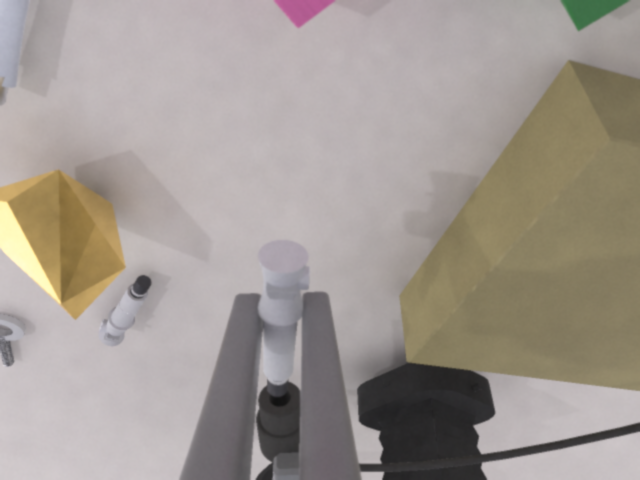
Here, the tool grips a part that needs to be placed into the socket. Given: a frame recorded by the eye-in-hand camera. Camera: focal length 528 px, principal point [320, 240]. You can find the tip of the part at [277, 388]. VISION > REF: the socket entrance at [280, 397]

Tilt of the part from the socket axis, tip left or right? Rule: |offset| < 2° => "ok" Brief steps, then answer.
Tip at [277, 388]
30 mm back along its center line: [280, 312]
If it were straight, that would be at [269, 309]
The difference has a component of 10.8 px right
At about 4.2 px/mm, that's 10.8 / 4.2 = 2.6 mm
Its rear end leans asin(2.6 / 30) = 5° that way, so its tip points left
Answer: Left
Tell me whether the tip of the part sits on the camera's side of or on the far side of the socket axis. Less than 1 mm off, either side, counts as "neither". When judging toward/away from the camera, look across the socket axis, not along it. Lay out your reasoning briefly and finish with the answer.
Tip at [277, 388], socket at [280, 397]
Gap along the axis ≈ 14.5 mm
Pushed straight in, it lands at [280, 419]
Its miss has a component of 21.8 px towards the camera
Scale that way ≈ 2.87 px/mm
Offset = 21.8 / 2.87 = 7.6 mm
Answer: Camera's side
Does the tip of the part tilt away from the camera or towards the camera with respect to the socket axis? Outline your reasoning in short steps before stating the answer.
Tip at [277, 388]
30 mm back along its center line: [280, 312]
If it were straight, that would be at [269, 309]
The difference has a component of 4.2 px towards the camera
At about 2.95 px/mm, that's 4.2 / 2.95 = 1.4 mm
Its rear end leans asin(1.4 / 30) = 3° that way, so its tip points away from the camera
Answer: Away
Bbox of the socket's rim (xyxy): [269, 388, 290, 406]
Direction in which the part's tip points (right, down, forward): [-0.08, 0.77, 0.63]
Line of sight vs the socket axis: 37°
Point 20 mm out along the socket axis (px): [275, 353]
